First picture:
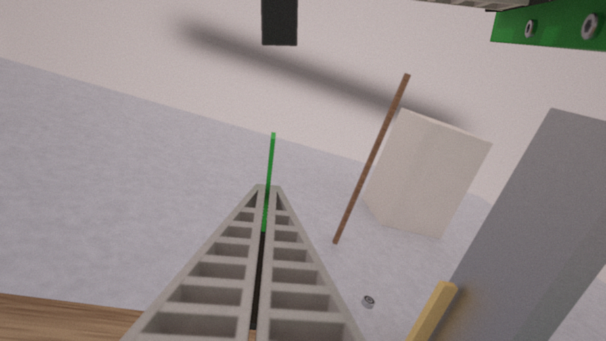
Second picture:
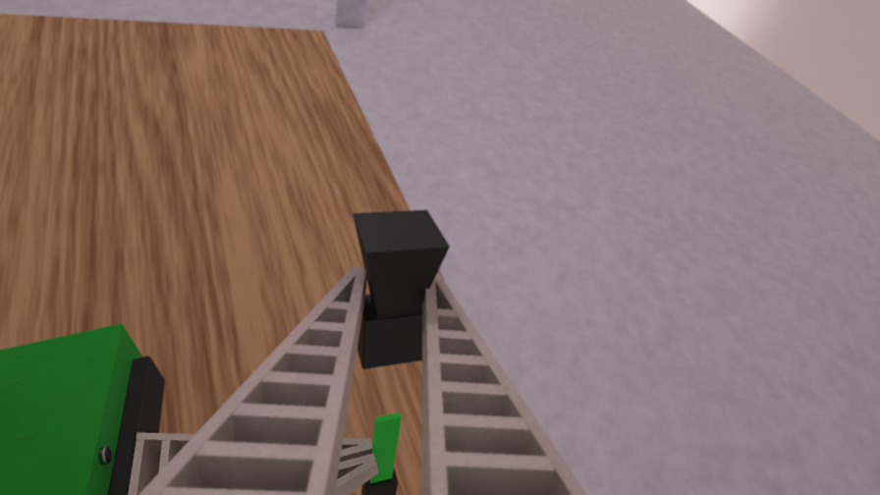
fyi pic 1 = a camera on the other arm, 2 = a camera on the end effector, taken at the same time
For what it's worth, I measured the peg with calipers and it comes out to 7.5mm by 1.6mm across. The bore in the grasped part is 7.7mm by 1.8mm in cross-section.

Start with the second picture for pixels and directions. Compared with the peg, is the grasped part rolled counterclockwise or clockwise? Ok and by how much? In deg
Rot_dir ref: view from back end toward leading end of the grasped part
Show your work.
Across its leading end, its midline runs from (358, 356) to (419, 347)
Matched to the peg, that would run from (359, 356) to (418, 347)
So it's rolled about 1° clockwise
So: clockwise, 1 degree

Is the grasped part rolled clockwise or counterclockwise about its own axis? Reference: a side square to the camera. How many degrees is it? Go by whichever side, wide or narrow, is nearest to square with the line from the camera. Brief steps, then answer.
Across its leading end, its midline runs from (358, 356) to (419, 347)
Square to the camera, that would run from (358, 349) to (420, 353)
So it's rolled about 16° counterclockwise
So: counterclockwise, 16 degrees

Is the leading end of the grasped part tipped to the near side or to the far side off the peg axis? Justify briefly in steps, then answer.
Leading end at (389, 351)
30 mm back along its center line: (397, 252)
If it were straight, that would be at (400, 261)
The difference has a component of 9.1 px to the far side
At about 2.84 px/mm, that's 9.1 / 2.84 = 3.2 mm
Its back end leans asin(3.2 / 30) = 6° that way, so its leading end points to the near side
So: near side

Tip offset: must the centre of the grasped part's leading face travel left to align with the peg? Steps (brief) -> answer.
Leading end at (389, 351), peg at (388, 417)
Gap along the axis ≈ 28.6 mm
Pushed straight on, it lands at (382, 416)
Its miss has a component of 6.4 px left
Scale that way ≈ 3.44 px/mm
Offset = 6.4 / 3.44 = 1.9 mm
So: no

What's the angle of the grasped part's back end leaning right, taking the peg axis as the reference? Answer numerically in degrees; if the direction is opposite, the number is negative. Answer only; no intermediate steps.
-2

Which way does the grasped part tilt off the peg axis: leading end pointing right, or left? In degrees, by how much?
right, 2 degrees

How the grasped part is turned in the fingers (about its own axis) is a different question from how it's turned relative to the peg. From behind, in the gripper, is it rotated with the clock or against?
against

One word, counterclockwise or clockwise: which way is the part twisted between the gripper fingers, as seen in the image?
counterclockwise

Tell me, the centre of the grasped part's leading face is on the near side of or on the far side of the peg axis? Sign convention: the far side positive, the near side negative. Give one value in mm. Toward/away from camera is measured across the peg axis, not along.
0.2
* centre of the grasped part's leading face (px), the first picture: (280, 44)
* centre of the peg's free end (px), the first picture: (273, 135)
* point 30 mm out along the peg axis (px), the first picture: (283, 39)
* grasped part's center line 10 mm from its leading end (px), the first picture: (280, 7)
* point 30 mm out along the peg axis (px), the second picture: (397, 349)
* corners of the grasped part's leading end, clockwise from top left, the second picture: (355, 342), (414, 335), (424, 361), (362, 370)
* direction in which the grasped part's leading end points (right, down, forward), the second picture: [-0.11, 0.85, 0.52]
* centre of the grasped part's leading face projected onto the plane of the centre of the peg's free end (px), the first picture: (270, 136)
